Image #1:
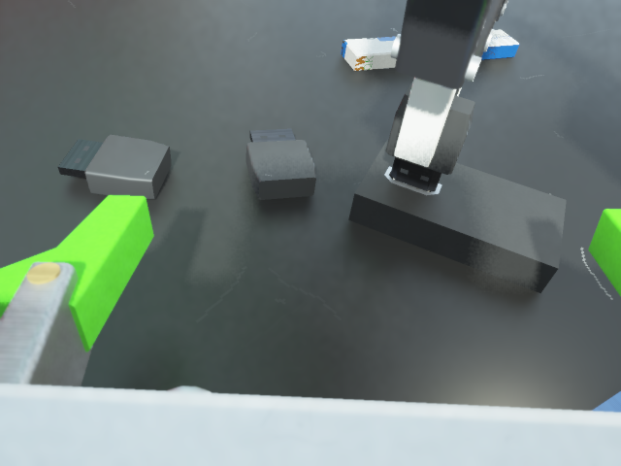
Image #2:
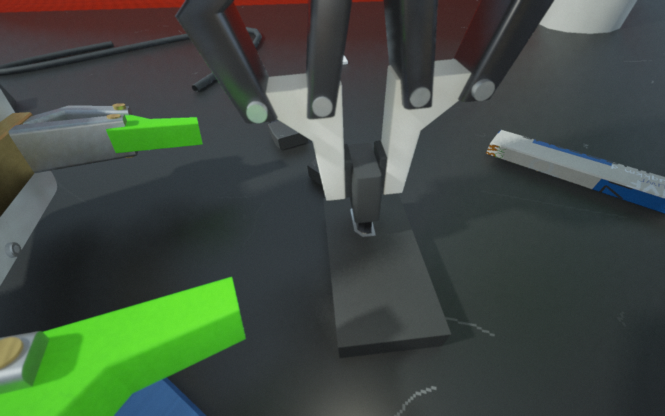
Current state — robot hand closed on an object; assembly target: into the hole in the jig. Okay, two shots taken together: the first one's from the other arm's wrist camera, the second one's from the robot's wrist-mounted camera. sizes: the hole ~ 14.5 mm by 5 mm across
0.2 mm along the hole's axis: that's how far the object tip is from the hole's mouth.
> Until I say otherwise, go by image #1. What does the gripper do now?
It's lined up and straight, so push it straight in.
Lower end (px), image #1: x=412, y=181
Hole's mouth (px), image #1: x=412, y=182
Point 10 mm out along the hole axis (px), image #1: x=421, y=154
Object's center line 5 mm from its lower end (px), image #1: x=417, y=168
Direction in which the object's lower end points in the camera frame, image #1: [-0.10, 0.69, 0.72]
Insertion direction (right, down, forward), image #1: [-0.11, 0.69, 0.72]
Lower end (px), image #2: x=362, y=219
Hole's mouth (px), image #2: x=361, y=219
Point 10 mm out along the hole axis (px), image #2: x=362, y=200
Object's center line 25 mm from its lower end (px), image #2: x=363, y=166
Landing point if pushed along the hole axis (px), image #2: x=362, y=219
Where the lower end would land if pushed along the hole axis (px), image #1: x=412, y=182
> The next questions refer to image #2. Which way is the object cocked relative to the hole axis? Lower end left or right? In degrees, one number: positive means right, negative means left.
0
